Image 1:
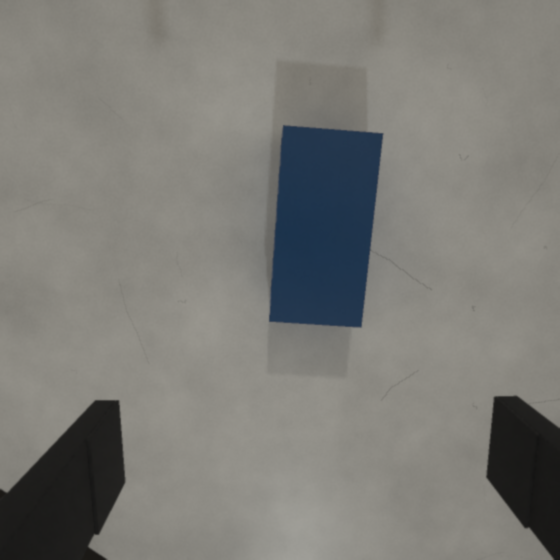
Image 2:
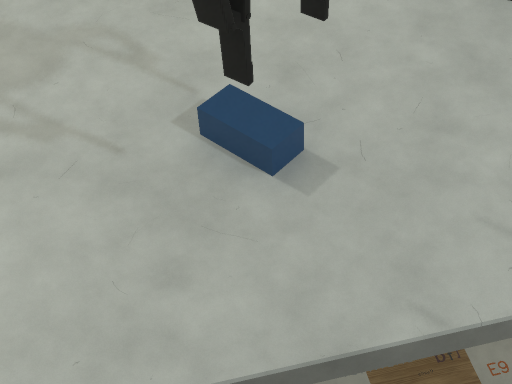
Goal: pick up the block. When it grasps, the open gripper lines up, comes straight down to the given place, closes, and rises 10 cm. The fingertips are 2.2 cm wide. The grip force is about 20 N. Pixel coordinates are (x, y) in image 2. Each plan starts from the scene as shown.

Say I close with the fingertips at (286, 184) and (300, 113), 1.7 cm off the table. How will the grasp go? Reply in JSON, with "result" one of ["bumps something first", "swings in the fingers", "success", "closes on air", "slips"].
{"result": "slips"}

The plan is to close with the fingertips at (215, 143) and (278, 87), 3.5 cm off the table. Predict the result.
The fingers miss it, and close on air.

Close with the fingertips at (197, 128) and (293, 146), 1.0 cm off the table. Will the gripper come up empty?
Yes.

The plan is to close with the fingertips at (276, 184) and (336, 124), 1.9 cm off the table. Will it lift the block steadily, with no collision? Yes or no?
No

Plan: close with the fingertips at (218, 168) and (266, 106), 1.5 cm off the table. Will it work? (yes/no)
yes

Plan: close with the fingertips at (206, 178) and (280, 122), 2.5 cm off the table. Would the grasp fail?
Yes
